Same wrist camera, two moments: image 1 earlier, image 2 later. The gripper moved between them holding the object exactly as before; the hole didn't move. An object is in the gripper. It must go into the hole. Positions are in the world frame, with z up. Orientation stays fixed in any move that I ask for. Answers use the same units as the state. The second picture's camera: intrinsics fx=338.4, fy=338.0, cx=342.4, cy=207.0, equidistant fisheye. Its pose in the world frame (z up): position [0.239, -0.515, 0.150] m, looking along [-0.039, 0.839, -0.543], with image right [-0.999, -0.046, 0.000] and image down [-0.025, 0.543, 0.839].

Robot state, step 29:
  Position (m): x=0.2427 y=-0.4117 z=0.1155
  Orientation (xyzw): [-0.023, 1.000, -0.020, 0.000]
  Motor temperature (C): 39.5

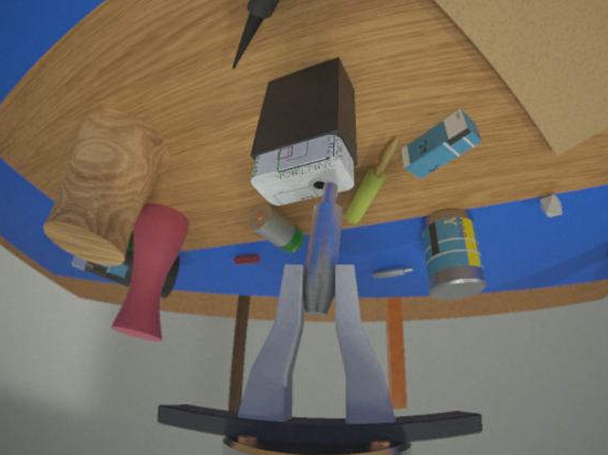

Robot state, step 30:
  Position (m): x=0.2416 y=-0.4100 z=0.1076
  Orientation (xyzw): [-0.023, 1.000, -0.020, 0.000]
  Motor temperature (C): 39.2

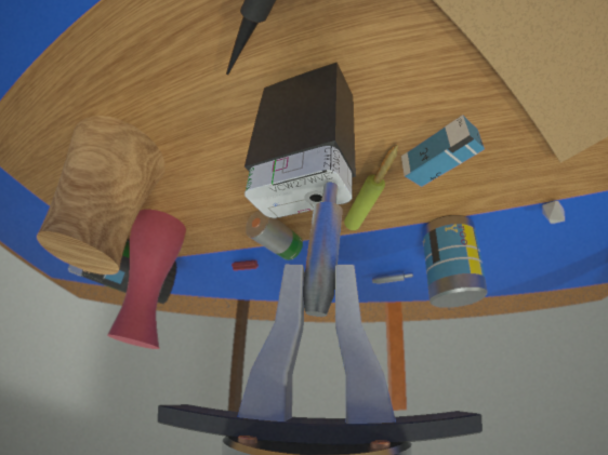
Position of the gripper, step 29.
x=0.2427 y=-0.4117 z=0.1155
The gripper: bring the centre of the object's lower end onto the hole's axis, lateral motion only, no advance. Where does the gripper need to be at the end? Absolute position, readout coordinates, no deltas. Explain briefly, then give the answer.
Now at x=0.2416 y=-0.4100 z=0.1076
Move by x=0.0059 y=0.0118 z=0.0000
x: 0.2416 + 0.0059 = 0.2475
y: -0.4100 + 0.0118 = -0.3982
z: 0.1076 + 0.0000 = 0.1076
So: x=0.2475 y=-0.3982 z=0.1076
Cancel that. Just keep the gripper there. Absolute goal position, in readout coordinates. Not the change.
x=0.2416 y=-0.4100 z=0.1076
